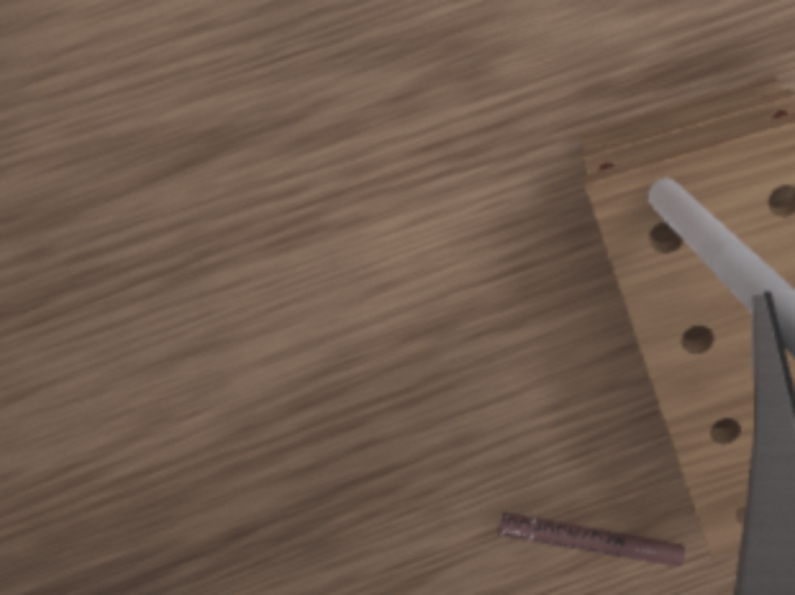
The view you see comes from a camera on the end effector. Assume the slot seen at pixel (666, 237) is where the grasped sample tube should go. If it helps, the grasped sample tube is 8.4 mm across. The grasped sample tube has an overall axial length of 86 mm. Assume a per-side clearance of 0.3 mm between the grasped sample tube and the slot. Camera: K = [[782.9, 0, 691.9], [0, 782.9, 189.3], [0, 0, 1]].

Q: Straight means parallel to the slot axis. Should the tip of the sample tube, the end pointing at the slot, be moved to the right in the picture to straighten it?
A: Yes
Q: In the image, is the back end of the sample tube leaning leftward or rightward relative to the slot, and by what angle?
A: Rightward, 12°
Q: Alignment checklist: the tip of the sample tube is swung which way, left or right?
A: left
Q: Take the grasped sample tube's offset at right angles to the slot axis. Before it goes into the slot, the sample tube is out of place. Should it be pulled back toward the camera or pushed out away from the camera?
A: Pushed out
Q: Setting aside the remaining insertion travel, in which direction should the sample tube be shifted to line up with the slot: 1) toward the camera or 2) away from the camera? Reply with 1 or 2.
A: 2
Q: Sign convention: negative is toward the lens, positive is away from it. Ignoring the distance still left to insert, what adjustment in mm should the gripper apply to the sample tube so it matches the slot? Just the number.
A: 12.2
